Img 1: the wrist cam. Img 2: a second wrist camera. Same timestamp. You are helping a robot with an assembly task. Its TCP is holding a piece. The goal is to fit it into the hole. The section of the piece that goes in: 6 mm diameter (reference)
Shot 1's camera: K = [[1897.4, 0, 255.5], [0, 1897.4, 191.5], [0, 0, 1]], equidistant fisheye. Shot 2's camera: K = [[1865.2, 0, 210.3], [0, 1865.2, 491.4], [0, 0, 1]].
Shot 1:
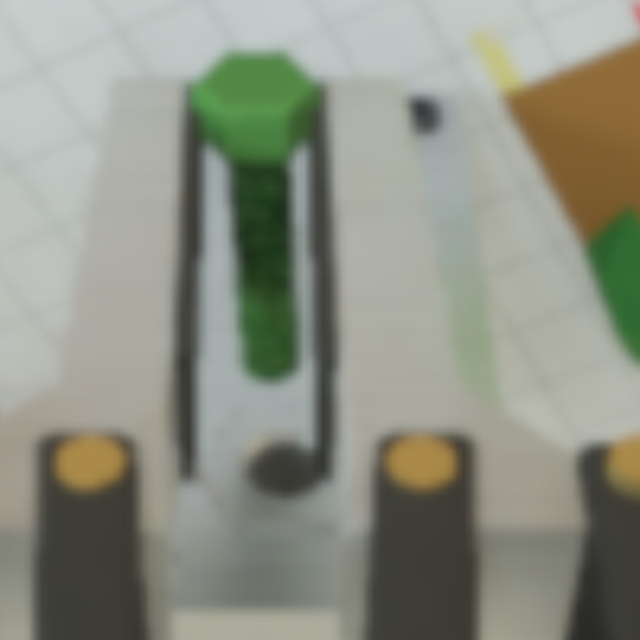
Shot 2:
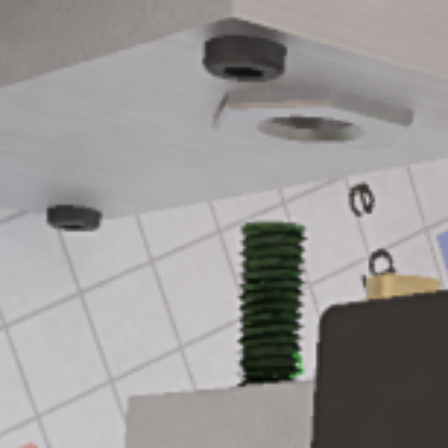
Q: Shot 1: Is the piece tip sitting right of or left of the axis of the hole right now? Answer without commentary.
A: left

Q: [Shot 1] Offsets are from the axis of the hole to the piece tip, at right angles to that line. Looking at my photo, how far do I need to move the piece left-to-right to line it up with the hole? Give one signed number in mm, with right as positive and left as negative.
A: +1.5 mm

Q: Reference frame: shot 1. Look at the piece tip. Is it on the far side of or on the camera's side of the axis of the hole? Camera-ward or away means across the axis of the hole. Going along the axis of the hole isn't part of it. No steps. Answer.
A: far side

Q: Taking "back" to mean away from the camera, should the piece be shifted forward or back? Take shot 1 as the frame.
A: forward

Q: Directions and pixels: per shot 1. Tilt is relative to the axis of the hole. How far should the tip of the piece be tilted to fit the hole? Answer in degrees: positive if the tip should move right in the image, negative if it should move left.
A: -3°

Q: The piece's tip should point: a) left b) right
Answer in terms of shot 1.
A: a
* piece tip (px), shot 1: (271, 364)
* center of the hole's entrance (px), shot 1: (286, 462)
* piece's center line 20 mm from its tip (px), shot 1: (261, 200)
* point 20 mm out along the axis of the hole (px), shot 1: (288, 306)
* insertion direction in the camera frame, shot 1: [0.00, 0.78, 0.62]
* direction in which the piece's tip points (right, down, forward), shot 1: [0.05, 0.78, 0.62]
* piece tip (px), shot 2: (273, 225)
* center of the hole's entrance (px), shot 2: (310, 129)
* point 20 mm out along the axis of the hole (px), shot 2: (293, 365)
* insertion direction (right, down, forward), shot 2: [0.07, -1.00, 0.03]
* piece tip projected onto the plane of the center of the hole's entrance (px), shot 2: (279, 142)
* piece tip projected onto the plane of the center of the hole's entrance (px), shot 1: (270, 419)
